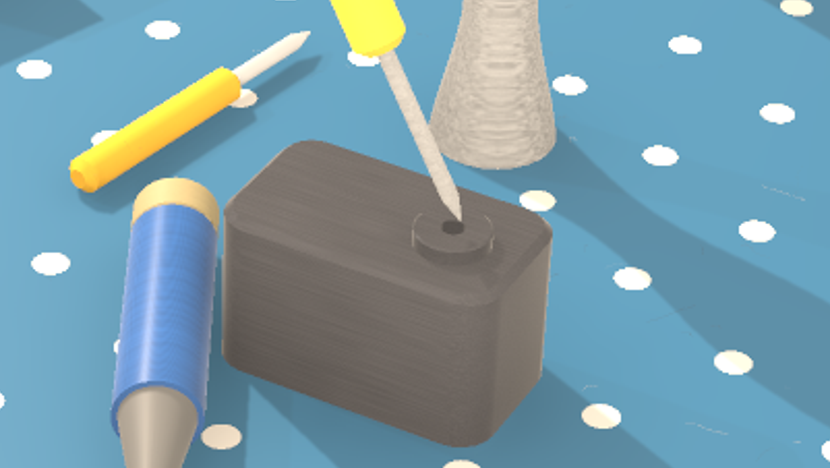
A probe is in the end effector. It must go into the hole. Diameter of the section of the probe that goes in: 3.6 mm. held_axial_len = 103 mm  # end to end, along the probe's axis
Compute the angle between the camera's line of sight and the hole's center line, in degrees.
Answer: 55.0

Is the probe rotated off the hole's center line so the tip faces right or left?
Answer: right

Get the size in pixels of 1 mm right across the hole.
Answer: 5.0

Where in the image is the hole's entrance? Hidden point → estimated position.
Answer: (453, 227)

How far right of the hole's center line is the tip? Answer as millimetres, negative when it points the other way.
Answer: 1.5

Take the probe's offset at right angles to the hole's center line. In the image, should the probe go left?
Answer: Yes

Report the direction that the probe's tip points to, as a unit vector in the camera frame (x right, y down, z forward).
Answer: [0.39, 0.87, 0.30]

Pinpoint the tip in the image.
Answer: (460, 220)

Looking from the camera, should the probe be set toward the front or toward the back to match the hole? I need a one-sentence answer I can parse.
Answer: It should be set toward the back.

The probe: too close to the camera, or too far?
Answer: Too close

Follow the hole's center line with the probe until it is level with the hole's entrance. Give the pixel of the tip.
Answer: (460, 232)

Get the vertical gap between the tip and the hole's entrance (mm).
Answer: 3.0

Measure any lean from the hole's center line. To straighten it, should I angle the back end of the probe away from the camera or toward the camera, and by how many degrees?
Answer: Toward the camera, 15.2 degrees

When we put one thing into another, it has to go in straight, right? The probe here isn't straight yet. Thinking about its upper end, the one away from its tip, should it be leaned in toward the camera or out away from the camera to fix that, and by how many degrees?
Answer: In toward the camera, 15.2 degrees.

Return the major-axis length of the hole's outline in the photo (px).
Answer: 25

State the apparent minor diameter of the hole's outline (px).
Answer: 14

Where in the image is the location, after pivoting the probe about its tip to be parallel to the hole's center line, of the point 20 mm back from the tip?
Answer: (465, 137)

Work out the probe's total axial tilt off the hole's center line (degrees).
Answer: 30.1
